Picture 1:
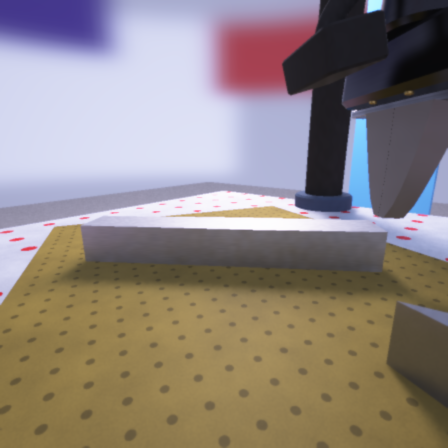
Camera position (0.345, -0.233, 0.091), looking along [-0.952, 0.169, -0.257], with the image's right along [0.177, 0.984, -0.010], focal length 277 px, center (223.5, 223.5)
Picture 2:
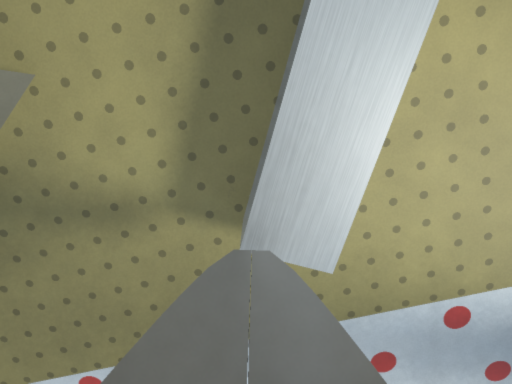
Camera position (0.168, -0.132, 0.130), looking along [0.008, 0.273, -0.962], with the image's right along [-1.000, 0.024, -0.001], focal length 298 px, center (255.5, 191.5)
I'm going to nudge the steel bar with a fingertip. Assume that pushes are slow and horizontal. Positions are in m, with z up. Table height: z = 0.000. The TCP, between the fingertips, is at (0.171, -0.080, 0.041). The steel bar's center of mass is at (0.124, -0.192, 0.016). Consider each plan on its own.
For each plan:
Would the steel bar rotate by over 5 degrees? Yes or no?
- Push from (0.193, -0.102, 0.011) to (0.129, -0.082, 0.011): Yes
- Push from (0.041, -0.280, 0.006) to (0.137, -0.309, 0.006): Yes
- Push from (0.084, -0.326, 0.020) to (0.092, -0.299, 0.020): No
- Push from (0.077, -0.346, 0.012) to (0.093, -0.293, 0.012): No
